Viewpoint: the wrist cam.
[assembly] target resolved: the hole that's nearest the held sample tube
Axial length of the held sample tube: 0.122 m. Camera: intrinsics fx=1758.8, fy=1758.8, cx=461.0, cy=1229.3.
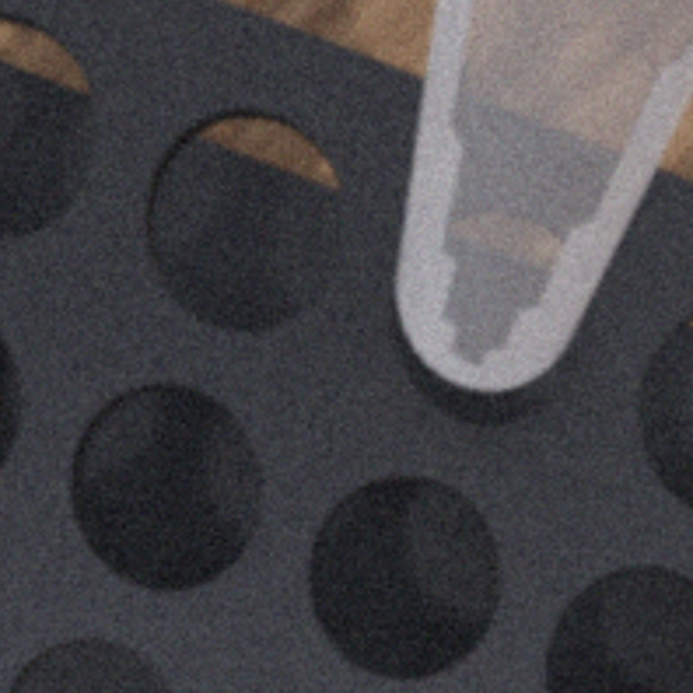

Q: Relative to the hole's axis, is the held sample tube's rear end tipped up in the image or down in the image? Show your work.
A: Bottom at [488, 293]
50 mm back along its center line: [552, 90]
If it were straight, that would be at [455, 110]
The difference has a component of 20.8 px up in the image
At about 15.19 px/mm, that's 20.8 / 15.19 = 1.4 mm
Its rear end leans asin(1.4 / 50) = 2° that way, so its bottom points down in the image
Answer: Up

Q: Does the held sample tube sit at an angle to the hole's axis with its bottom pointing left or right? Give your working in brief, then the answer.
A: Bottom at [488, 293]
50 mm back along its center line: [552, 90]
If it were straight, that would be at [455, 110]
The difference has a component of 96.7 px right
At about 13.48 px/mm, that's 96.7 / 13.48 = 7.2 mm
Its rear end leans asin(7.2 / 50) = 8° that way, so its bottom points left
Answer: Left
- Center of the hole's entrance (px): [492, 316]
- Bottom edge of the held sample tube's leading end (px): [488, 382]
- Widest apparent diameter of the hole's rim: 220 px
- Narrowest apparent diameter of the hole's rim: 199 px
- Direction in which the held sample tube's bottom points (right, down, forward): [-0.08, -0.22, 0.97]
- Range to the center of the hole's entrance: 21.2 cm

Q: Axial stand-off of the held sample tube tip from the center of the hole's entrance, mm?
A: Unclear when looking along the axis: probably 1 to 23 mm. A side view would help.
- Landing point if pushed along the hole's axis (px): [492, 317]
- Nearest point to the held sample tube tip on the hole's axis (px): [488, 293]
